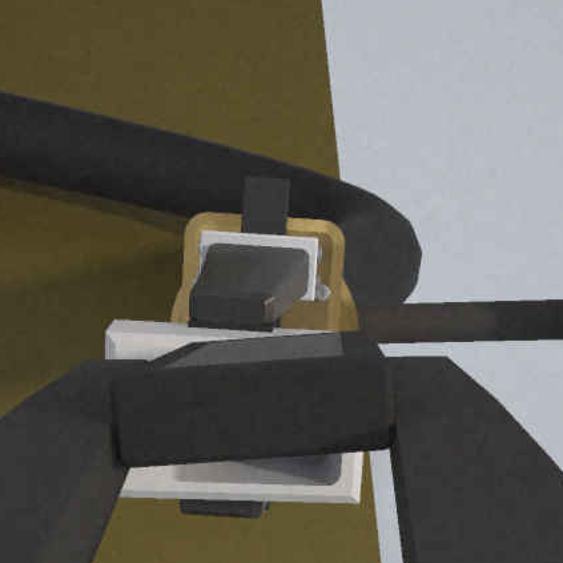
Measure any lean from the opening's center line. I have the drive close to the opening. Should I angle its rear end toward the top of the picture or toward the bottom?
Bottom
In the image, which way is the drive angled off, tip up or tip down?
Tip down
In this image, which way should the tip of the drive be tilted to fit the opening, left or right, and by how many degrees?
Left, 8.2 degrees
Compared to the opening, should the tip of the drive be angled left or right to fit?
Left.
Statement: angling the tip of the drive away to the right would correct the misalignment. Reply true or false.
false
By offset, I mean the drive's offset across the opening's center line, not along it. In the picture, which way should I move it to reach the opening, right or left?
left
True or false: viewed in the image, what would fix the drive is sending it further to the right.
False
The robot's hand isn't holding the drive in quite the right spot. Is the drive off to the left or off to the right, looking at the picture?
It's off to the right.
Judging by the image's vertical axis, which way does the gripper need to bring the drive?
Down
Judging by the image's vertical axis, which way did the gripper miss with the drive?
Up
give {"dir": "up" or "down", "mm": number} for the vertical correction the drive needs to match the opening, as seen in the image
{"dir": "down", "mm": 19}
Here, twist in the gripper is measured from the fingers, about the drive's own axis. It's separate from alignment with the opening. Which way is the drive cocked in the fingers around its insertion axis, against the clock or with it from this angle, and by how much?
Against the clock, 3.5°
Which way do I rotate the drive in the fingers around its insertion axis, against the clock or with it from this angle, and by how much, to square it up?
With the clock, 3.5°
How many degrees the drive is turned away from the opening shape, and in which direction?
7.8° counterclockwise
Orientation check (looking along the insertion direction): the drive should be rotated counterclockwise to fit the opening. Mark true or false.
False
